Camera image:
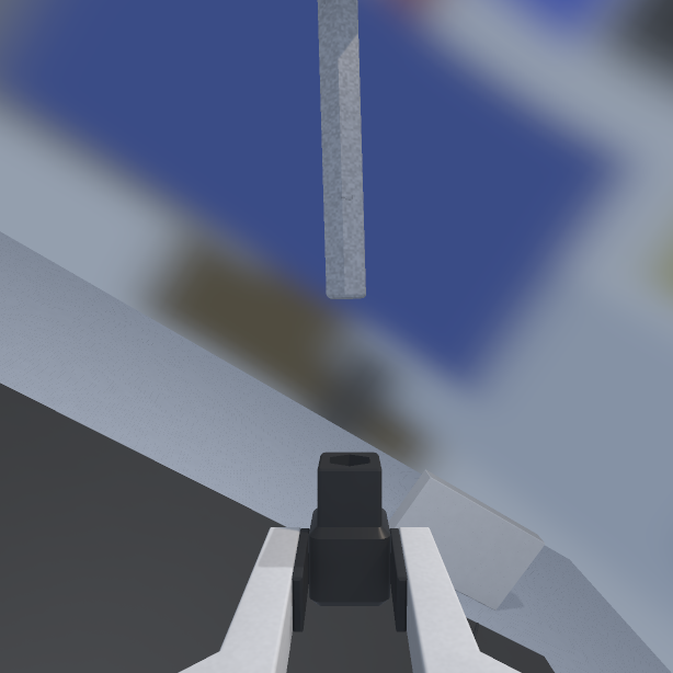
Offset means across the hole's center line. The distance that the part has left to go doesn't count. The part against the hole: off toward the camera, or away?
toward the camera
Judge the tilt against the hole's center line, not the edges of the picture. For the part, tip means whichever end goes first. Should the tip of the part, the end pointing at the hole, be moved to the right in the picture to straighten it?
No
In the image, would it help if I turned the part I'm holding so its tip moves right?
No
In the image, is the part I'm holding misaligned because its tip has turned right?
Yes
